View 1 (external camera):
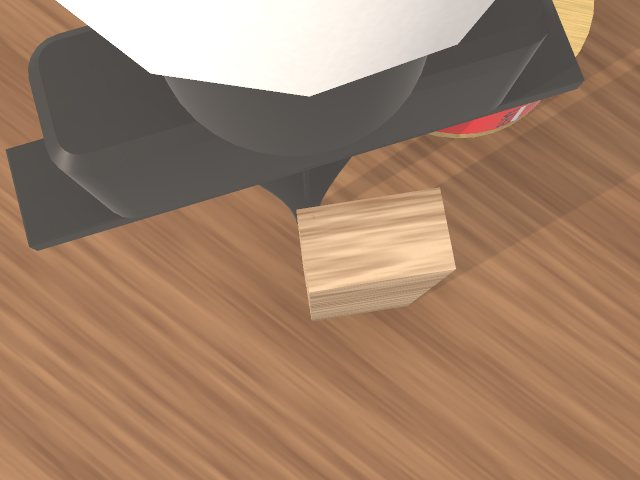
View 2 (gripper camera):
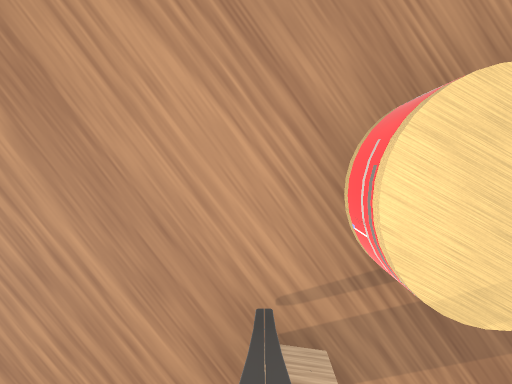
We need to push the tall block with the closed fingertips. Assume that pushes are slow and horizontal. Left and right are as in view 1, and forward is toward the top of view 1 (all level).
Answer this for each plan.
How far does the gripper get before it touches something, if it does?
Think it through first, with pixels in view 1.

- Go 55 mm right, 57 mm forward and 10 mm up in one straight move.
Path of the gripper's tip: (305, 216) to (452, 62)
Height above the table: 4 mm to 14 mm
After 49 mm, a finger hits the can at (415, 87).
Answer: About 49 mm
